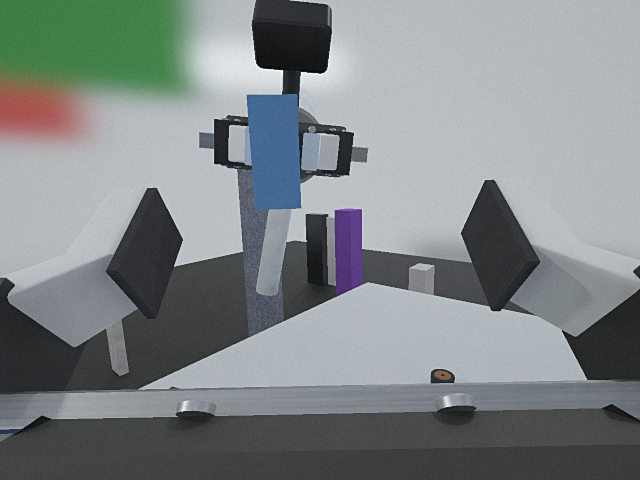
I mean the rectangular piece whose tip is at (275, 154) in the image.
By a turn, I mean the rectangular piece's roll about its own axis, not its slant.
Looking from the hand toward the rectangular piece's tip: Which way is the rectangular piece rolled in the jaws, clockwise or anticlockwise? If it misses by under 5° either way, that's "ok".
clockwise

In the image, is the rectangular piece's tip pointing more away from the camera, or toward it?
toward

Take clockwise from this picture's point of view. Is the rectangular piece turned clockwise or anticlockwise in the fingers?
anticlockwise

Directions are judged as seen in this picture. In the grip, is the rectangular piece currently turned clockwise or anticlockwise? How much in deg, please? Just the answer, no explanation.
anticlockwise, 6°

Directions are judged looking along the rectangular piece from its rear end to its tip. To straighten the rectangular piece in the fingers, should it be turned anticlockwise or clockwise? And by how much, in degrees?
anticlockwise, 6°
